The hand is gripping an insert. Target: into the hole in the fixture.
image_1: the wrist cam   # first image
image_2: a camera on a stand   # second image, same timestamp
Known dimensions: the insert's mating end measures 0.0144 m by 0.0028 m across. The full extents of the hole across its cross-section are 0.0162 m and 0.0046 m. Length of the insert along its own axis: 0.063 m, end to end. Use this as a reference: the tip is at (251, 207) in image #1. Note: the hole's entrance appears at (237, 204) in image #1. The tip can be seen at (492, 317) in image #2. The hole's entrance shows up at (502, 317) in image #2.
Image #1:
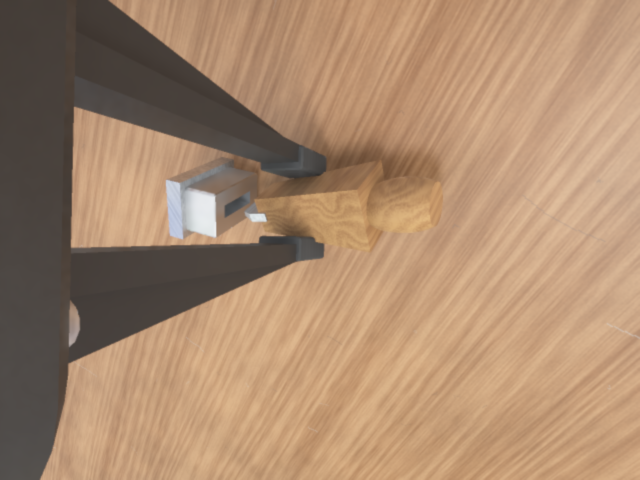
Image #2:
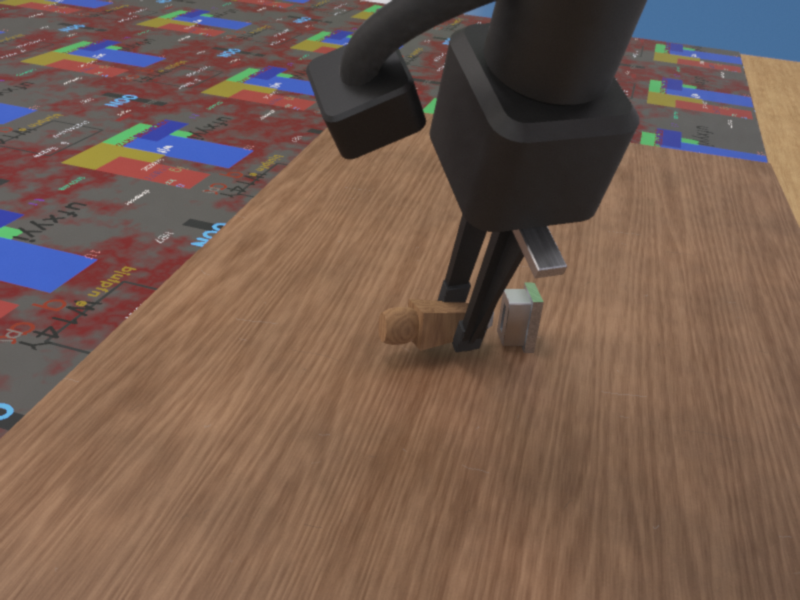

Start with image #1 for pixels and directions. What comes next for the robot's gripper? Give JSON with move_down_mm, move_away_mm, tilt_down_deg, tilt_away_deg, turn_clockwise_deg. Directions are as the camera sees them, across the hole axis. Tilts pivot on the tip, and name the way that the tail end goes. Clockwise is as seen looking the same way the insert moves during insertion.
{"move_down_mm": 0.0, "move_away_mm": 0.2, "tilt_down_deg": 12, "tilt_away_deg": 10, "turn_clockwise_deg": 9}
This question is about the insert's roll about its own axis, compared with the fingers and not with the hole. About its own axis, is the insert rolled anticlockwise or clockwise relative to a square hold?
Anticlockwise
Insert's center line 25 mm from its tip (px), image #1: (315, 206)
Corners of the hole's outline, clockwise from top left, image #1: (224, 205), (249, 191), (249, 202), (224, 218)
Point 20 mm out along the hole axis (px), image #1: (289, 216)
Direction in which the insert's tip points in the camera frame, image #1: [-0.87, -0.01, 0.50]
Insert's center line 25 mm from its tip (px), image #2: (450, 321)
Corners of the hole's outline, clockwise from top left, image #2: (504, 302), (505, 306), (501, 332), (500, 327)
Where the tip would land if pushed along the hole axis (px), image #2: (503, 317)
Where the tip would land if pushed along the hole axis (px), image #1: (237, 204)
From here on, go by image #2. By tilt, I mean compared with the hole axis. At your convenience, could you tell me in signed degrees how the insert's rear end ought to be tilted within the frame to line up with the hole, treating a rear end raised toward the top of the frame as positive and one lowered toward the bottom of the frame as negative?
+5.2°
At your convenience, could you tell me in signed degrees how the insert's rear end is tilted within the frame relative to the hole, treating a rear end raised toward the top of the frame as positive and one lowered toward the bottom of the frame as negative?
-5.2°
